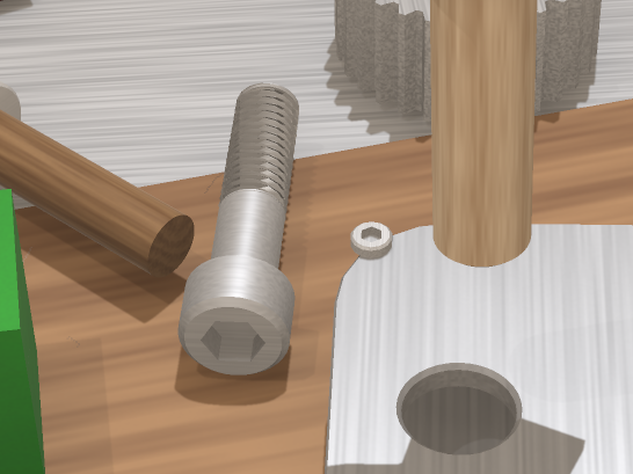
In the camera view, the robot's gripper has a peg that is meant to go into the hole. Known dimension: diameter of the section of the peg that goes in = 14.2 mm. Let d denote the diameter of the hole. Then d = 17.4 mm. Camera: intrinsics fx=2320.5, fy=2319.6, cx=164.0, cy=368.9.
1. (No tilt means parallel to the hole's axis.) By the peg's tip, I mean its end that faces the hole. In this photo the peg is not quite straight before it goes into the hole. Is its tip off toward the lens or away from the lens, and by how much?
Toward the lens, 2.7°
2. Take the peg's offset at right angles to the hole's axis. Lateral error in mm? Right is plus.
2 mm
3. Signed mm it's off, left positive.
-2 mm
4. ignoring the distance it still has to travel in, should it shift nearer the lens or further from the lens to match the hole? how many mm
nearer the lens, 8 mm
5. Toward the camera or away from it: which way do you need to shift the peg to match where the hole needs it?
Toward
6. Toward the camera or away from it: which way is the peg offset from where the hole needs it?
Away
